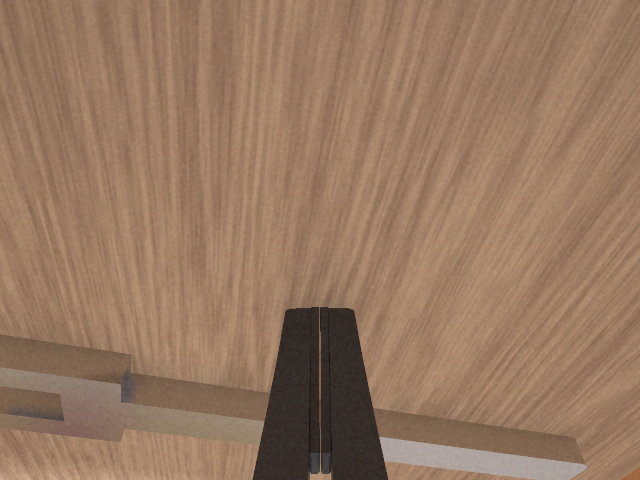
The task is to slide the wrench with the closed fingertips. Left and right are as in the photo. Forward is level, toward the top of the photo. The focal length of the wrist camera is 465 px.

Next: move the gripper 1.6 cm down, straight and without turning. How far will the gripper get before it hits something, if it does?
About 0.4 cm

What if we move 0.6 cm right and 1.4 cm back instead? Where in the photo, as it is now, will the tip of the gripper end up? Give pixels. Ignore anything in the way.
(339, 347)

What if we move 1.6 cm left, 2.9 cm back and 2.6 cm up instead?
(262, 459)

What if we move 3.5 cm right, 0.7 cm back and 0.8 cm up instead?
(449, 357)
